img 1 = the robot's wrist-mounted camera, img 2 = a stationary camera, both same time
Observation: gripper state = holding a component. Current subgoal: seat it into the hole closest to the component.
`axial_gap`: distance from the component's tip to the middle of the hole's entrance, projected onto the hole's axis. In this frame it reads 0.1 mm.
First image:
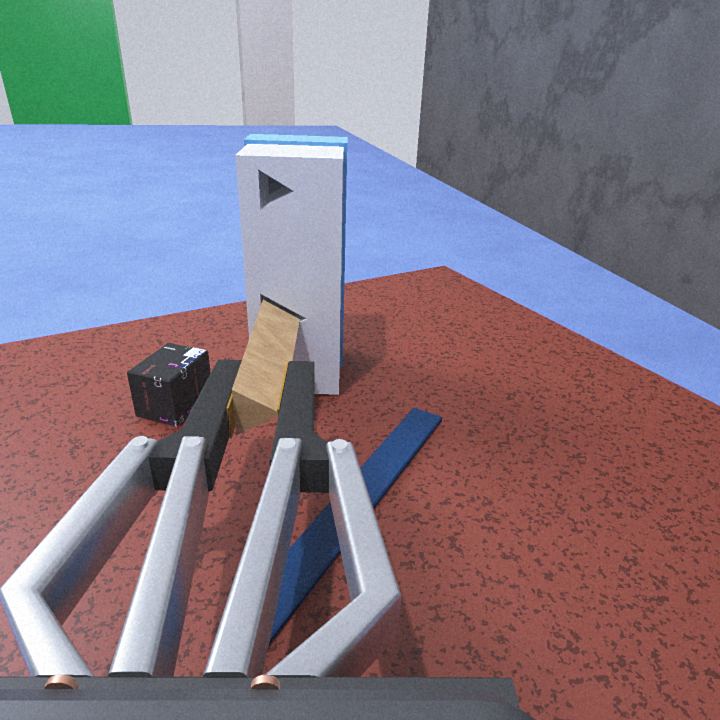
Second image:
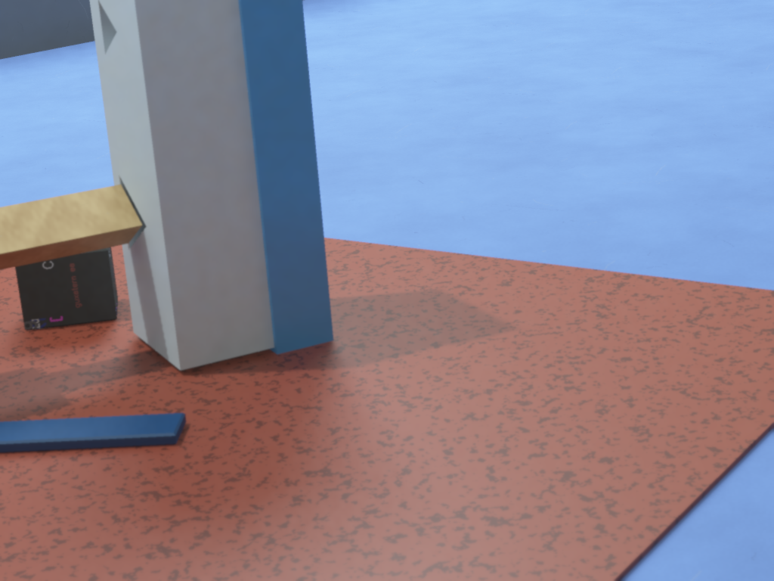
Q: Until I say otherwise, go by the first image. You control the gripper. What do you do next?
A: It's lined up and straight, so push it straight in.
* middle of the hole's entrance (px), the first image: [276, 318]
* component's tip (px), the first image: [276, 318]
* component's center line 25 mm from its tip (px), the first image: [269, 343]
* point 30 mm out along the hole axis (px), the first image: [268, 348]
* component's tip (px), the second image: [130, 217]
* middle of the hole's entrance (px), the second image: [131, 217]
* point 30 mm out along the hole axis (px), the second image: [35, 236]
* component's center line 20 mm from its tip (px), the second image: [67, 230]
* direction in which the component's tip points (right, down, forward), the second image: [0.88, -0.21, 0.42]
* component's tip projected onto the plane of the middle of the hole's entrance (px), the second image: [130, 217]
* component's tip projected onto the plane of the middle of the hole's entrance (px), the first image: [276, 318]
